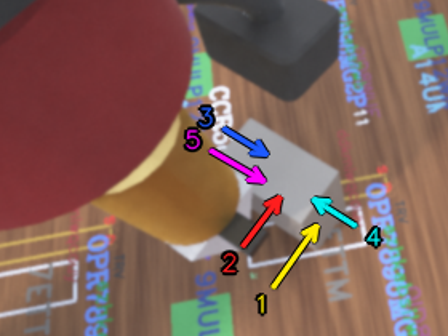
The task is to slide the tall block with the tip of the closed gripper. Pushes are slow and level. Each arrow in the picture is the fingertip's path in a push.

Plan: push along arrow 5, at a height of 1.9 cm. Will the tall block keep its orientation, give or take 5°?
Yes
